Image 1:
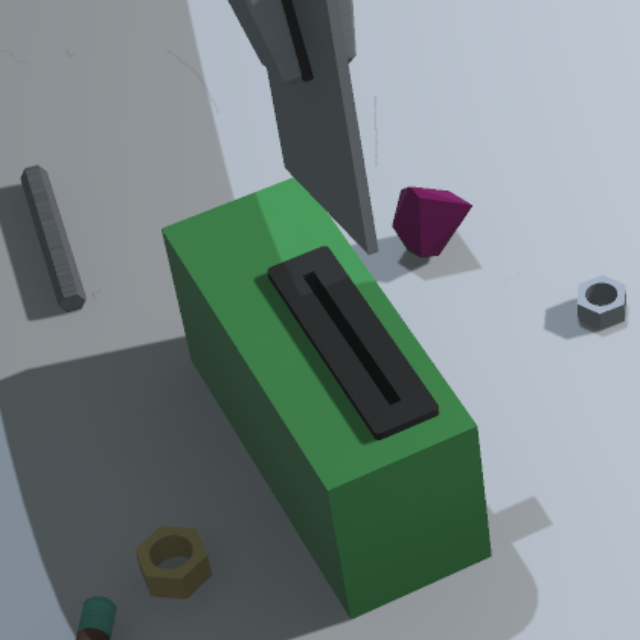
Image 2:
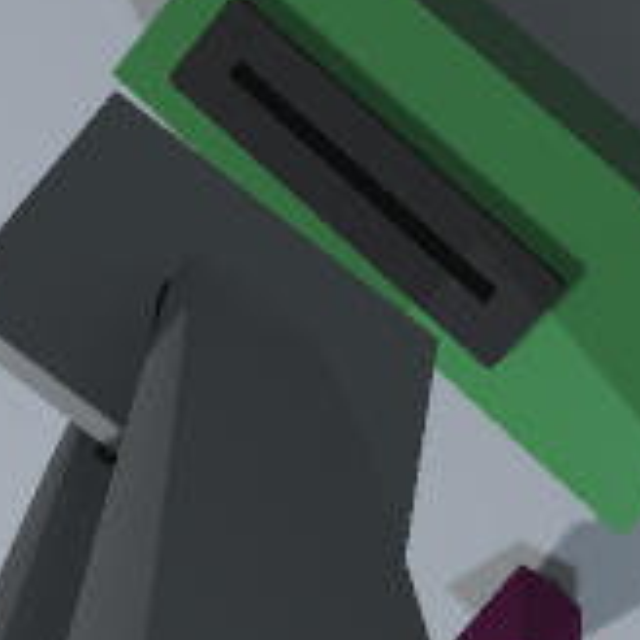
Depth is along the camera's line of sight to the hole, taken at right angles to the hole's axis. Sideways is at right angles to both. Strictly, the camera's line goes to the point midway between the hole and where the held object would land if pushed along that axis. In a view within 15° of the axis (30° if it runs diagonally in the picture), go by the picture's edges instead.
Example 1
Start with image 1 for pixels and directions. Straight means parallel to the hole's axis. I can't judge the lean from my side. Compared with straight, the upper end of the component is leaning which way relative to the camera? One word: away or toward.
away
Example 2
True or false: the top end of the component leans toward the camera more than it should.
False
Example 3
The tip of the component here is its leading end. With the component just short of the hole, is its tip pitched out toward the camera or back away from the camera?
Out toward the camera
